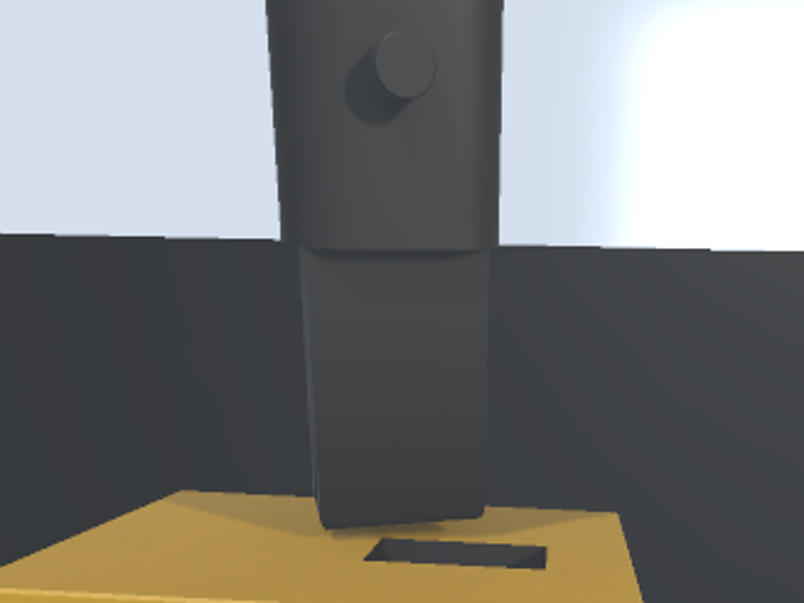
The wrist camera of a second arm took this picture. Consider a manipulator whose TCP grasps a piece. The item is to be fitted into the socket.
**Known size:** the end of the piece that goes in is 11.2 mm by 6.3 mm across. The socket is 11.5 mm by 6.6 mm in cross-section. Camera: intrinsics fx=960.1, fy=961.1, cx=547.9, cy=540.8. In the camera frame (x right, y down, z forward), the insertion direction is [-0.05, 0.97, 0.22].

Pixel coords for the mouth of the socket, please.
[459, 553]
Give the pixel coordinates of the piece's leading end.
[397, 508]
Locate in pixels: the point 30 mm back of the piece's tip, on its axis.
[387, 34]
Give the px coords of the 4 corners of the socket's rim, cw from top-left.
[381, 537], [547, 546], [545, 569], [362, 560]
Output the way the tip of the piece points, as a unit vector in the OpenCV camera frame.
[-0.04, 0.92, 0.39]
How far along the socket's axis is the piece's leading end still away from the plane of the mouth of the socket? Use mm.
2 mm
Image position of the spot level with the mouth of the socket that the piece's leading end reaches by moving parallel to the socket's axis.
[397, 530]
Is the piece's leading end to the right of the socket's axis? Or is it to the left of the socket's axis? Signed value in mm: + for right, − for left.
-4
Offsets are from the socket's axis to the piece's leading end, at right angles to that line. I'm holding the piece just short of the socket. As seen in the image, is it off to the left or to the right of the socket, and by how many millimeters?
To the left, 4 mm
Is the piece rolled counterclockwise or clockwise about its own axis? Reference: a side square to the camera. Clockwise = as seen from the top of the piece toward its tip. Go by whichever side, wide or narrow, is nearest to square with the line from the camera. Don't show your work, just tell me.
Counterclockwise
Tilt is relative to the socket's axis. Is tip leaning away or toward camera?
away
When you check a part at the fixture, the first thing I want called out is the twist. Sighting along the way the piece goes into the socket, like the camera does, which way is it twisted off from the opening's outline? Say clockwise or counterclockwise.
counterclockwise
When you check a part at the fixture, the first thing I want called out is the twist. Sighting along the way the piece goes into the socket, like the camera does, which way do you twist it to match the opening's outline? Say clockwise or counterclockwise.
clockwise
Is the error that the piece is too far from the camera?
Yes
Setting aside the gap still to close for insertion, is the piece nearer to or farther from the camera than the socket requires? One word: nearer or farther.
farther
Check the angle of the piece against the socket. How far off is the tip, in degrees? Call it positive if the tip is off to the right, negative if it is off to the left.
+2°
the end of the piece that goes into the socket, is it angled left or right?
right
